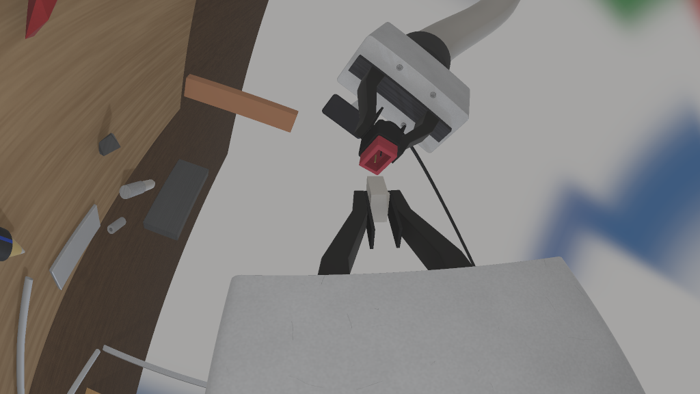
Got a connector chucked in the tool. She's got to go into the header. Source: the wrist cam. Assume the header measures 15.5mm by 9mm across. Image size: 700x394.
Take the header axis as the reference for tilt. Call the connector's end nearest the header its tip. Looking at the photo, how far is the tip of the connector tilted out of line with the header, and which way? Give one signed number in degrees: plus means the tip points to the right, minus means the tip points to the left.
-11.4°
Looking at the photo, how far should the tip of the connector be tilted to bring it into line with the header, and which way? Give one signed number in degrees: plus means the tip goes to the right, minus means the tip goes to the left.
11.4°
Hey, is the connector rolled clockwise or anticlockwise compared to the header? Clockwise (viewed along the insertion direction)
Anticlockwise
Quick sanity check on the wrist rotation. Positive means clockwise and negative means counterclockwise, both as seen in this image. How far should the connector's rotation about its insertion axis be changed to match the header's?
30.3°
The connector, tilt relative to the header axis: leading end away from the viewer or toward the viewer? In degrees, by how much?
Away, 17.2 deg
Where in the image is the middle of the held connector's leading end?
(374, 187)
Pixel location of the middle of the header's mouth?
(377, 161)
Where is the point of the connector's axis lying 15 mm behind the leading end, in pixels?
(377, 203)
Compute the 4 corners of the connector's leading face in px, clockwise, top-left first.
(366, 175), (382, 175), (380, 199), (365, 199)
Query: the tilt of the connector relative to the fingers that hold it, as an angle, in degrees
0.0 deg
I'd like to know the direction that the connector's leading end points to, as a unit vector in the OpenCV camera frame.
[-0.07, -0.54, 0.84]
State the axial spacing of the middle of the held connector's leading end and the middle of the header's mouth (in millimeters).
21.4 mm
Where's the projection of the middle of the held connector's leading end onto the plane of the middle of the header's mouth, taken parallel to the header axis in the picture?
(377, 161)
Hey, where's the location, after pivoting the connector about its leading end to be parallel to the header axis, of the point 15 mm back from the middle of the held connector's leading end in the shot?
(371, 209)
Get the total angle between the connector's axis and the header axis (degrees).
20.5 deg
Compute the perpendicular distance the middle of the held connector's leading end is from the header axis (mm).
0.0 mm
